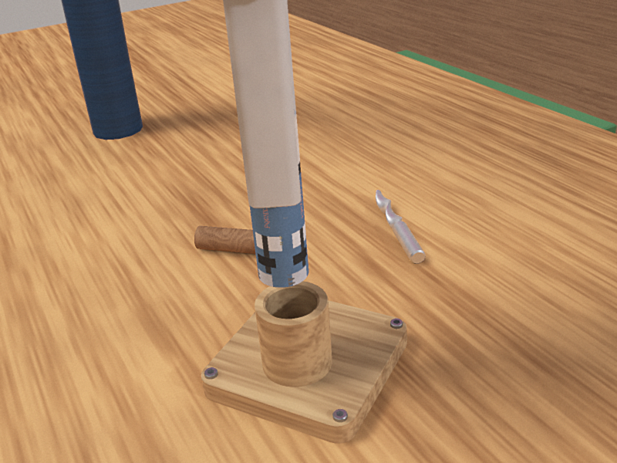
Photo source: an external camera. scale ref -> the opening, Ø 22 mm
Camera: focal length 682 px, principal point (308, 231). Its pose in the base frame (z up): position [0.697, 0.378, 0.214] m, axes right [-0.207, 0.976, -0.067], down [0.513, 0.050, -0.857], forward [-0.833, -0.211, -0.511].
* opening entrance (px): (291, 301)
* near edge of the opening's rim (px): (292, 317)
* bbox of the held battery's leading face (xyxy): [258, 259, 308, 288]
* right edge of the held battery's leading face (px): (308, 270)
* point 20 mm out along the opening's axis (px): (287, 261)
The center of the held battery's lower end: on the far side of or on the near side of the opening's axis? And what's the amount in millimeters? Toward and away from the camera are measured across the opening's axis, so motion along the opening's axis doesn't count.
3 mm to the far side
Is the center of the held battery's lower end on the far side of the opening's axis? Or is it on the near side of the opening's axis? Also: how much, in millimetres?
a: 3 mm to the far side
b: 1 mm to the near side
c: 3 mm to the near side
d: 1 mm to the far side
a
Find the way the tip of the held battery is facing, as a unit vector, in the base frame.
[0.00, 0.00, -1.00]
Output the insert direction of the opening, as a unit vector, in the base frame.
[0.00, 0.00, -1.00]
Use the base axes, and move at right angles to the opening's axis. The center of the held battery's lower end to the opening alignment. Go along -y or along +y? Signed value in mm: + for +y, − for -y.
+3
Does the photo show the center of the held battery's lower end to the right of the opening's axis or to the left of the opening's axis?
left
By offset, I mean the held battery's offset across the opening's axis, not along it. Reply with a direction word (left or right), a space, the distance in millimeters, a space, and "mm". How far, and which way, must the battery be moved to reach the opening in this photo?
right 2 mm
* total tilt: 0°
